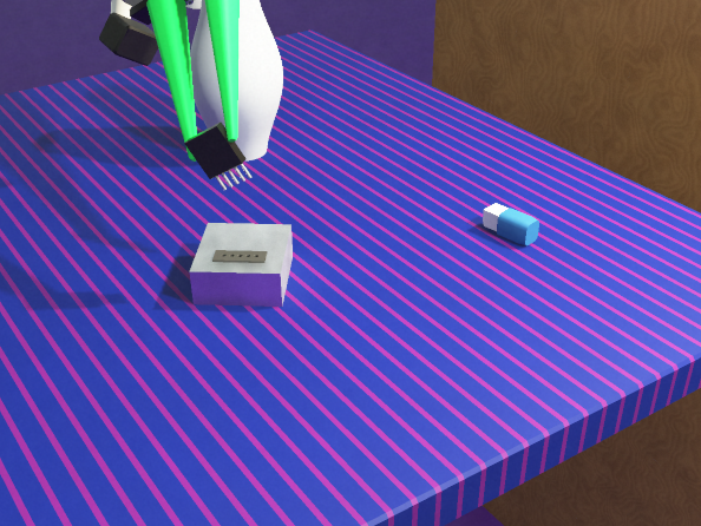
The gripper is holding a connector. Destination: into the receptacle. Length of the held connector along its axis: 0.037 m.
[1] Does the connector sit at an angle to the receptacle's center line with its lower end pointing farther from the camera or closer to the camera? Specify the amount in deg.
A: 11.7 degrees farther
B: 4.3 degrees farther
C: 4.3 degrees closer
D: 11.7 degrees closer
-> D
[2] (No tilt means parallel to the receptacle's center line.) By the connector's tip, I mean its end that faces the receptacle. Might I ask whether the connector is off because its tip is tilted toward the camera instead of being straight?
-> Yes
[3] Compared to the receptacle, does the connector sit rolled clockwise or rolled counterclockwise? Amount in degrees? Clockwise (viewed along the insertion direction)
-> 15.2 degrees clockwise
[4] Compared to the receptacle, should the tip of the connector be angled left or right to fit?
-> Left.
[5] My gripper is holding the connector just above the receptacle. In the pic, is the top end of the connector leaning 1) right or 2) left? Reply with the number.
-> 2
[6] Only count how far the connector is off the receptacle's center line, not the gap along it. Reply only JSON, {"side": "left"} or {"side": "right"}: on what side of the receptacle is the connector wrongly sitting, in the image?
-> {"side": "right"}
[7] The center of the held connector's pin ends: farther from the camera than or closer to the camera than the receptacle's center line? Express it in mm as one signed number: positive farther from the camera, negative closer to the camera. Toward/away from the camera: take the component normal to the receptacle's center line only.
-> 5.4
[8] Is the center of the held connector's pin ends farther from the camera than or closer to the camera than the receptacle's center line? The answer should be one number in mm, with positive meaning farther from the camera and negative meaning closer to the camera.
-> 5.4
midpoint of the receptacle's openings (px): (239, 255)
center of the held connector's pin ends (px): (237, 183)
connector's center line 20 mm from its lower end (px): (218, 156)
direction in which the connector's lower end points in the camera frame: [0.52, 0.76, 0.40]
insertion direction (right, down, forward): [0.01, 0.82, 0.57]
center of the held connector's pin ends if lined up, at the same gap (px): (234, 188)
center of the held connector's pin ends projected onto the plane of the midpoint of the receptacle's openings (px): (243, 250)
